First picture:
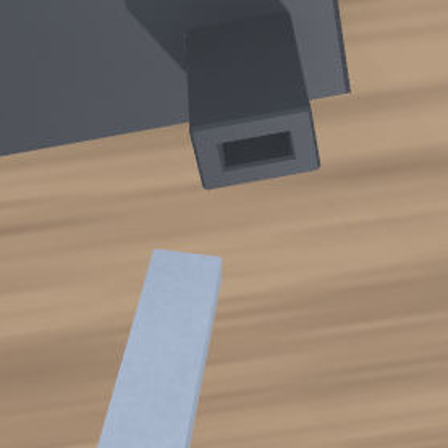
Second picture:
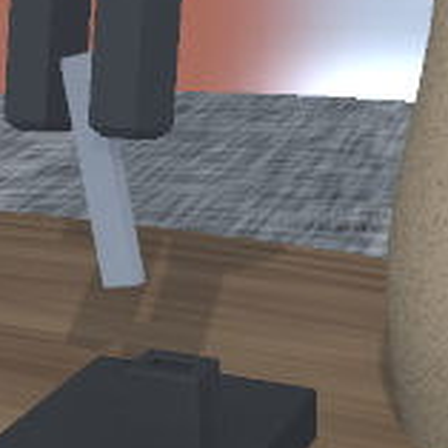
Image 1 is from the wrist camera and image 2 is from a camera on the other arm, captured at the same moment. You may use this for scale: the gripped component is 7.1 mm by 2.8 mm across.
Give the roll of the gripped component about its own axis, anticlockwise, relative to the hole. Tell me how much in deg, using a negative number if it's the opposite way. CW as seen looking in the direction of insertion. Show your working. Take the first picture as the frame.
Across its tip, its midline runs from [154, 257] to [222, 266]
Matched to the hole, that would run from [155, 262] to [221, 261]
So it's rolled about 10° clockwise
Answer: -10
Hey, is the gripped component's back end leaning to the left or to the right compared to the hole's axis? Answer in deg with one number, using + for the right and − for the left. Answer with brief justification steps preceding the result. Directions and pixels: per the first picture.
Tip at [188, 262]
10 mm back along its center line: [168, 344]
If it were straight, that would be at [191, 351]
The difference has a component of 22.4 px to the left
At about 10.65 px/mm, that's 22.4 / 10.65 = 2.1 mm
Its back end leans asin(2.1 / 10) = 12° that way, so its tip points to the right
Answer: -12
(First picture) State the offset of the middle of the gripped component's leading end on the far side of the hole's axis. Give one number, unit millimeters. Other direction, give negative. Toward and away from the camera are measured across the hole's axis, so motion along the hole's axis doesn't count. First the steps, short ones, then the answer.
The first picture: tip at [188, 262], hole at [256, 151]
The second picture: tip at [124, 285], hole at [172, 363]
Let g be the gap along the axis, d the offset away from the first picture's camera, and s the offset to the right in the first picture
s ≈ -8.5 mm
In the first picture it looks 9.8 mm out along the axis: 0.7 g + 0.71 d + 0.04 s = 9.8
In the second picture it looks 14.1 mm out along the axis: 0.91 g - 0.34 d - 0.22 s = 14.1
Solving: g = 13.7 mm, d = 0.8 mm
Answer: 0.8
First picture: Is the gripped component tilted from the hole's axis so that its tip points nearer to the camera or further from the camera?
Further
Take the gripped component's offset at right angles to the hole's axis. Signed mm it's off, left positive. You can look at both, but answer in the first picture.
8.5 mm
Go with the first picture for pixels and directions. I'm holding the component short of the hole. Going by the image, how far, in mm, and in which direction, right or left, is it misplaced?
8.5 mm, left
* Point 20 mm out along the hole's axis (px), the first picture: [276, 302]
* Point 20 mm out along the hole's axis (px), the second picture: [166, 255]
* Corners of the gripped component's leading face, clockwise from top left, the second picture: [103, 288], [114, 284], [145, 282], [135, 286]
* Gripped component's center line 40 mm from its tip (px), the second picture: [81, 59]
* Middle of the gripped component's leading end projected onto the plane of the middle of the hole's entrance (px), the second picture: [129, 356]
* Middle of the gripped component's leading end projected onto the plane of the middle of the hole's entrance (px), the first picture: [184, 163]
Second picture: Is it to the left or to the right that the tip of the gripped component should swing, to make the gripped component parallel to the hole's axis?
Left
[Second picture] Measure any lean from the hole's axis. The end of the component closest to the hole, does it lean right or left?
It leans right.
